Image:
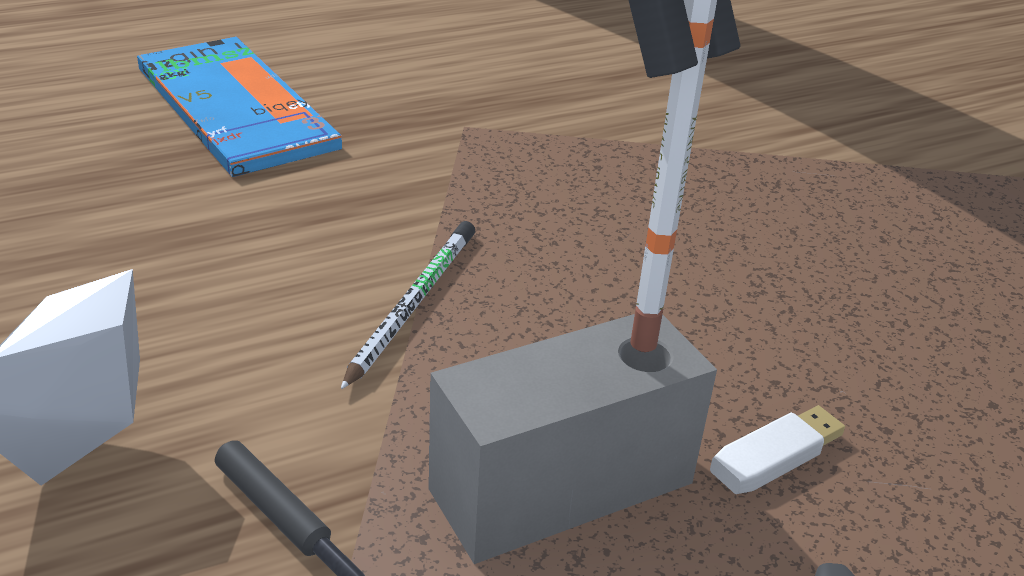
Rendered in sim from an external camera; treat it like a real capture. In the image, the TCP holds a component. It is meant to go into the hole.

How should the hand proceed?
It's lined up and straight, so slide it straight in.
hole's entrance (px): (645, 354)
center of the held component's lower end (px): (643, 345)
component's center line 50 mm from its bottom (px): (667, 198)
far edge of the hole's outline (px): (648, 338)
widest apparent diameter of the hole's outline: 51 px
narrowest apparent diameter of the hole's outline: 32 px
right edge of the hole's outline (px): (671, 358)
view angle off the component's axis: 52°
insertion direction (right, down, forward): [-0.06, 0.81, 0.59]
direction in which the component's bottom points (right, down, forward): [-0.06, 0.81, 0.59]
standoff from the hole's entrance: 4.6 mm
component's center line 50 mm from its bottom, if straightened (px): (667, 198)
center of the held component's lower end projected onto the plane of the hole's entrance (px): (641, 358)
